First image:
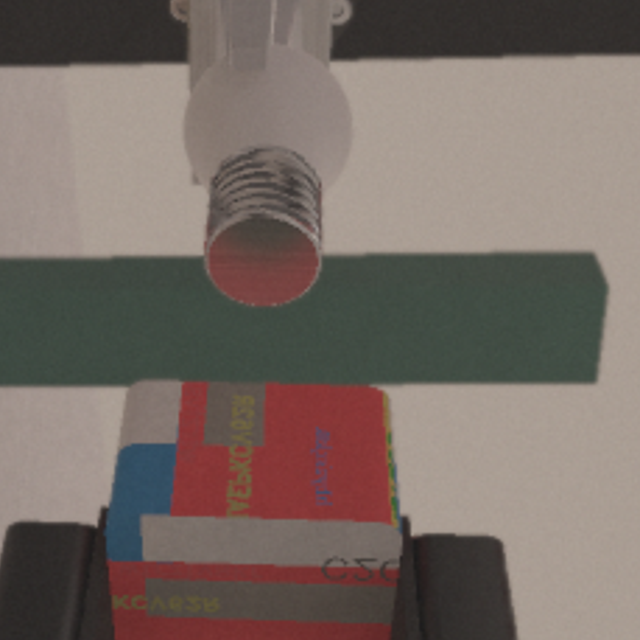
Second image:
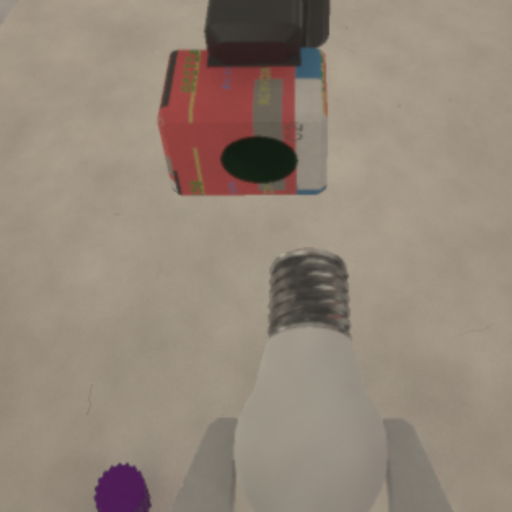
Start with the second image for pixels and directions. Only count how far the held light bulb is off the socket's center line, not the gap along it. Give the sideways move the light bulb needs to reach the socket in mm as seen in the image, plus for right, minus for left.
-8.2 mm
